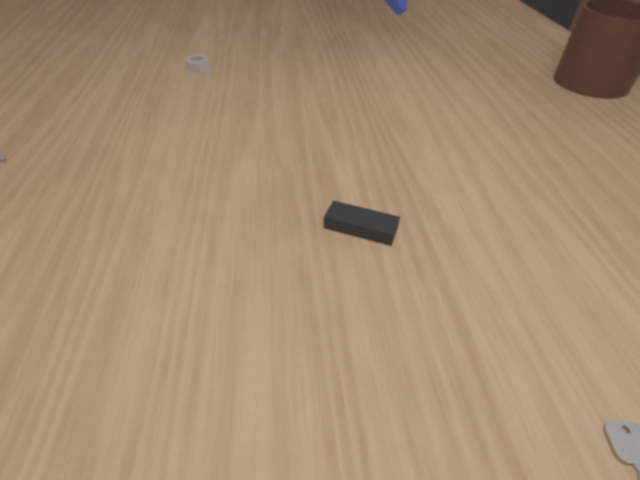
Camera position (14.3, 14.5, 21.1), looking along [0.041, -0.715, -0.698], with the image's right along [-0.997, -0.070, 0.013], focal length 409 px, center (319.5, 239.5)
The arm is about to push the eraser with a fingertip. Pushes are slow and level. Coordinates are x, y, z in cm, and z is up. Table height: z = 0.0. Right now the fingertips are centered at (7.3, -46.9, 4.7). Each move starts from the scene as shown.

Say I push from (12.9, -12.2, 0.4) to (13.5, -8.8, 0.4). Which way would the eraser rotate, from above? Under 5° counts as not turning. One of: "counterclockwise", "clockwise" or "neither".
counterclockwise

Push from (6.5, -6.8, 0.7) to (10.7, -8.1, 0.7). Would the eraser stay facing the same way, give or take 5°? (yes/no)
yes

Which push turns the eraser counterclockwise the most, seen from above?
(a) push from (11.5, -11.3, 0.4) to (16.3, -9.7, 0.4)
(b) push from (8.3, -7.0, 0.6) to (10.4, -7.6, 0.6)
(a)

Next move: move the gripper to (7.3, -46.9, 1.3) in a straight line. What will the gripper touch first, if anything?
Nothing

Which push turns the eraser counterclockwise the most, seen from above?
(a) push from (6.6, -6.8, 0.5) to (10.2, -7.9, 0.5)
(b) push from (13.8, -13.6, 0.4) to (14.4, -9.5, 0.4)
(b)

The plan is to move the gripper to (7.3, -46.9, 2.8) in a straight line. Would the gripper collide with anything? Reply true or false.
false

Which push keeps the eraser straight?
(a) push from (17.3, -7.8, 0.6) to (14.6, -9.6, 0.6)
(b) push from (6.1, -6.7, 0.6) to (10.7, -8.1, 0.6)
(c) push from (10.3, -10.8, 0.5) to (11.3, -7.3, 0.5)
(b)
